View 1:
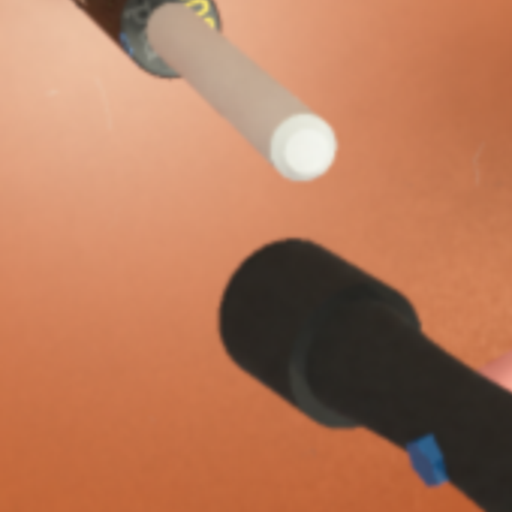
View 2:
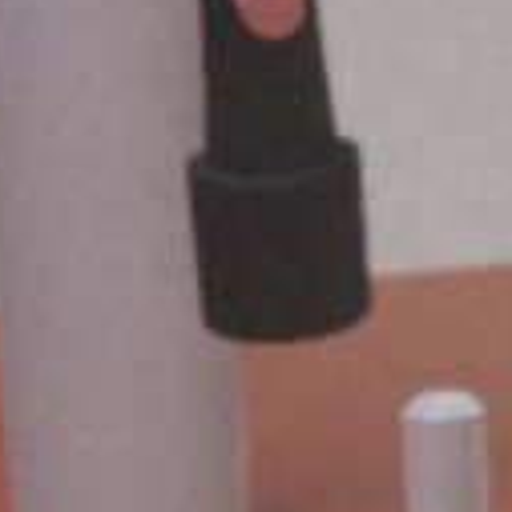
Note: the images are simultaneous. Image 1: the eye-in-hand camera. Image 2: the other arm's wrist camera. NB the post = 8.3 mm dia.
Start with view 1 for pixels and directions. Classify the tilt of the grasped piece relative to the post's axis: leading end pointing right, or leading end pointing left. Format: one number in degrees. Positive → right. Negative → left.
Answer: -11

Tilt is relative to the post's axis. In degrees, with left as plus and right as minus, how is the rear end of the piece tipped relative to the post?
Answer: -11°

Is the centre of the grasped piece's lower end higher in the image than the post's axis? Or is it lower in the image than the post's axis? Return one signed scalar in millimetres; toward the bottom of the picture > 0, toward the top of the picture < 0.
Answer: +16.1

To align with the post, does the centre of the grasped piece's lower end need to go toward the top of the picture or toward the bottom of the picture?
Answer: Up

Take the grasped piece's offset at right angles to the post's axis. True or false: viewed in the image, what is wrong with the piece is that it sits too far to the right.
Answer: False

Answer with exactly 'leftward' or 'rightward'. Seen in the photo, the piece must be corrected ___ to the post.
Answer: rightward
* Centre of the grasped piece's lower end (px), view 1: [283, 308]
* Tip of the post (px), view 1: [306, 151]
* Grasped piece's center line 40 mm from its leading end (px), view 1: [471, 431]
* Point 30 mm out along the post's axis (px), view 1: [396, 233]
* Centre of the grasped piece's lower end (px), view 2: [287, 314]
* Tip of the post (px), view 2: [442, 397]
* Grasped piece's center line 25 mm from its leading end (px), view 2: [265, 80]
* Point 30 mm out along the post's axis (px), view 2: [429, 99]
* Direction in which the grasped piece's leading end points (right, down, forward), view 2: [0.09, 0.89, 0.44]
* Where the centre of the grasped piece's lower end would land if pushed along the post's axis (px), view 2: [291, 390]
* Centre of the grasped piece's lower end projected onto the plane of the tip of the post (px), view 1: [262, 285]
